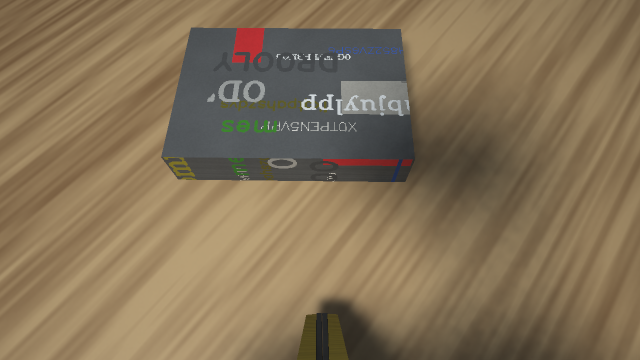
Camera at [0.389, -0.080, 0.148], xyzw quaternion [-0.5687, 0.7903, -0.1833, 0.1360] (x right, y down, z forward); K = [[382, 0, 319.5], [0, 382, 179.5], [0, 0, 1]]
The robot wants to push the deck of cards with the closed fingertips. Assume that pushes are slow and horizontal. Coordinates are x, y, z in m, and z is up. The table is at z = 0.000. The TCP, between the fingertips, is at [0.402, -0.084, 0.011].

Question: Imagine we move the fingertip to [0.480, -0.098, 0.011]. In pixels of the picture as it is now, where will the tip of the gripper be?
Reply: [295, 128]

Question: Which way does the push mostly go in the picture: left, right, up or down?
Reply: up

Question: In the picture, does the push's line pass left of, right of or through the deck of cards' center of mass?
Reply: Through it

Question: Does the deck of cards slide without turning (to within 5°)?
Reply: Yes
